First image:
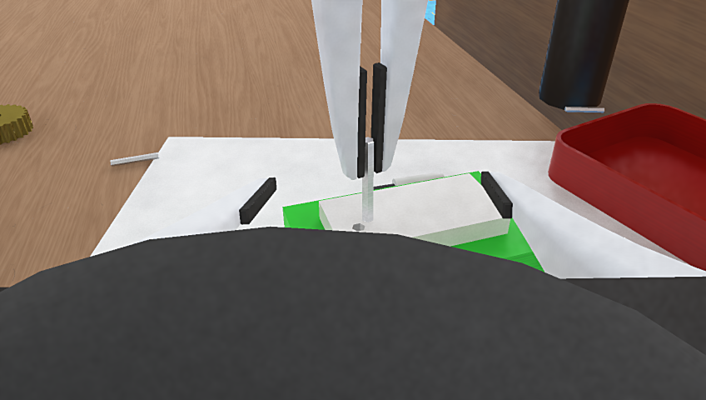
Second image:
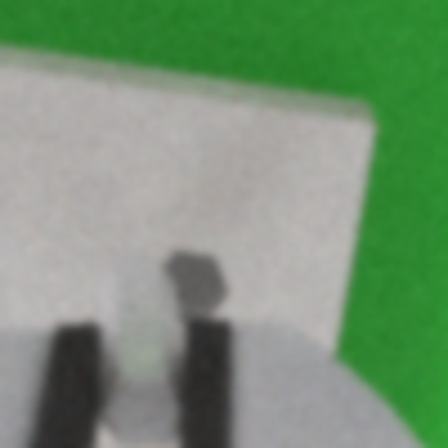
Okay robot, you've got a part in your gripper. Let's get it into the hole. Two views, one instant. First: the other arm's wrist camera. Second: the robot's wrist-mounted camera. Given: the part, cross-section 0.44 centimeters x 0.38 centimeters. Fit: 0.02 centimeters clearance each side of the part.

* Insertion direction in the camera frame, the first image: [-0.01, 0.82, 0.57]
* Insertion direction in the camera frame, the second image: [0.03, -0.27, 0.96]
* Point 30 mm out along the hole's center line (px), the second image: [194, 416]
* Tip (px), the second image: [135, 284]
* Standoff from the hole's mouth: 3 mm
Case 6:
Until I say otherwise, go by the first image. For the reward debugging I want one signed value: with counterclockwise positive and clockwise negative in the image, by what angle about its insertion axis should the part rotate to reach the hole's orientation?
-11°
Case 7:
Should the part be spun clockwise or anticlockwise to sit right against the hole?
clockwise
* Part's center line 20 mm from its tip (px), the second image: [140, 362]
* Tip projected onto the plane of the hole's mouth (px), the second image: [136, 273]
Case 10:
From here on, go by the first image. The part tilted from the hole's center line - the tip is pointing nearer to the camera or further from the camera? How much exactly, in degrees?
1° further
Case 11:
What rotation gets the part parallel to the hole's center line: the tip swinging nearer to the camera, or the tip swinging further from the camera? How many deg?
1° nearer
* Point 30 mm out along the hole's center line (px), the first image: [359, 151]
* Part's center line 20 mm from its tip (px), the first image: [367, 170]
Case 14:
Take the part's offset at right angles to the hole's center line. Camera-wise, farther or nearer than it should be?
Farther
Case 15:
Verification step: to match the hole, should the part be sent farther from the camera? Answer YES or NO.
NO
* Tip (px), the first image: [367, 219]
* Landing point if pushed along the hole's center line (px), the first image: [367, 226]
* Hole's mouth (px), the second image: [189, 287]
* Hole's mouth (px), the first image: [358, 227]
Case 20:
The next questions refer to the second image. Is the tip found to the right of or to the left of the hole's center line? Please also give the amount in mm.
3 mm left
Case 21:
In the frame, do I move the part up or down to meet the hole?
down
